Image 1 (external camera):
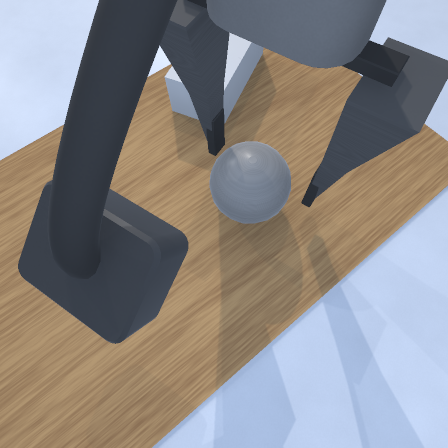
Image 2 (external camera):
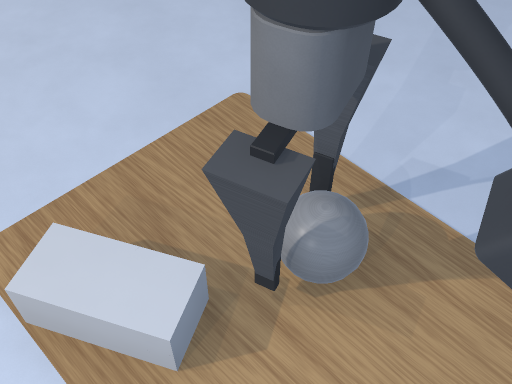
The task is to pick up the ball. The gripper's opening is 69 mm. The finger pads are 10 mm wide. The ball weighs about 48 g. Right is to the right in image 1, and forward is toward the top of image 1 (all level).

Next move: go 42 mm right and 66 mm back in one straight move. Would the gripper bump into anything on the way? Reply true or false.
true
